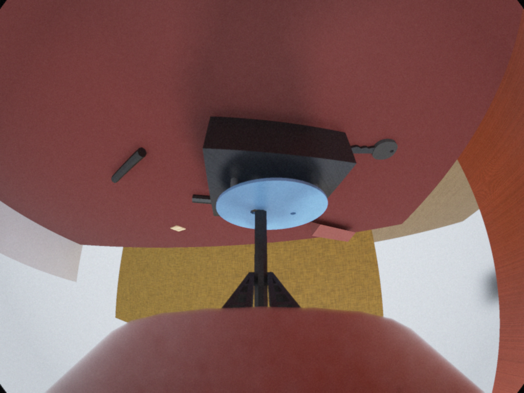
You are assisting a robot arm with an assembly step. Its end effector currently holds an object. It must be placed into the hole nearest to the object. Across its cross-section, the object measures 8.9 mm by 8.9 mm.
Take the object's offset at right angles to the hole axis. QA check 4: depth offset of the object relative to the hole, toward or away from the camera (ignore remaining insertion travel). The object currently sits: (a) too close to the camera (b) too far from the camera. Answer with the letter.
a

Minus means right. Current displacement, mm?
-3.4 mm
